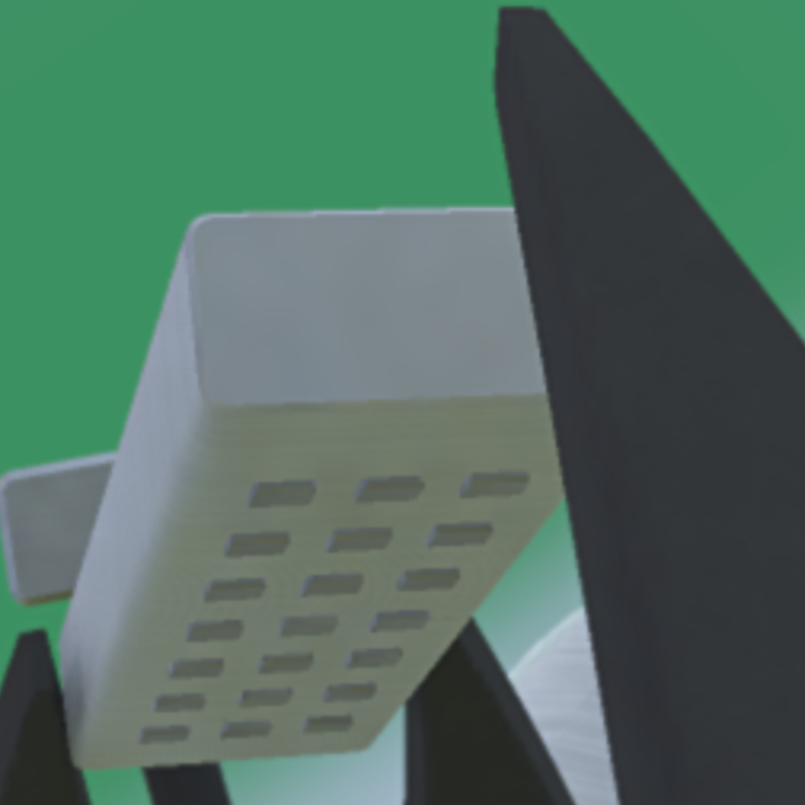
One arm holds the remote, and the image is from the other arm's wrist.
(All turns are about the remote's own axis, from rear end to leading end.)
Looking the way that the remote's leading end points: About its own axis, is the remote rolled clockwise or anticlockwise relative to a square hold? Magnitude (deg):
4.9 degrees anticlockwise

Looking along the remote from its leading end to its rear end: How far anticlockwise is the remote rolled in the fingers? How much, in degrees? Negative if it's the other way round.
-4.9
